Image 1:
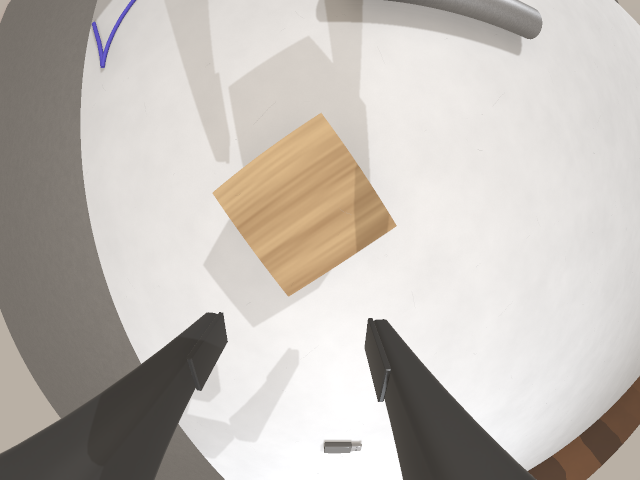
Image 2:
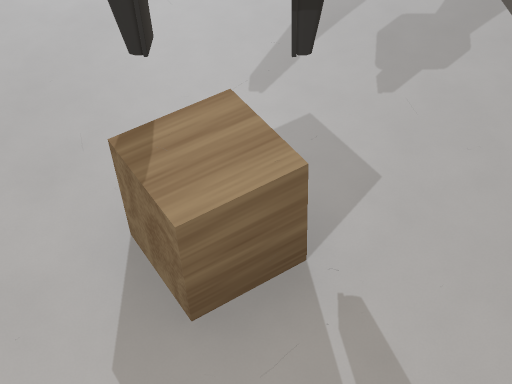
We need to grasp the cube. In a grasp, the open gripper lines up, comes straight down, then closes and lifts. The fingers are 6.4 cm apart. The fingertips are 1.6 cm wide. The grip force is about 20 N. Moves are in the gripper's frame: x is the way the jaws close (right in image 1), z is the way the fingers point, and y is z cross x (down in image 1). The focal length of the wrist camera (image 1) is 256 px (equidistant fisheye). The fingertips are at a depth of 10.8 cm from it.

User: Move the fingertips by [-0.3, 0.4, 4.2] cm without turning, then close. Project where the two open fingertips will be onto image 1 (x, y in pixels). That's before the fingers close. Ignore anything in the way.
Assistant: [243, 297] and [348, 300]

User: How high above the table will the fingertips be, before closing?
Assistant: 3.4 cm

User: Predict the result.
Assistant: The fingers miss it, and close on air.
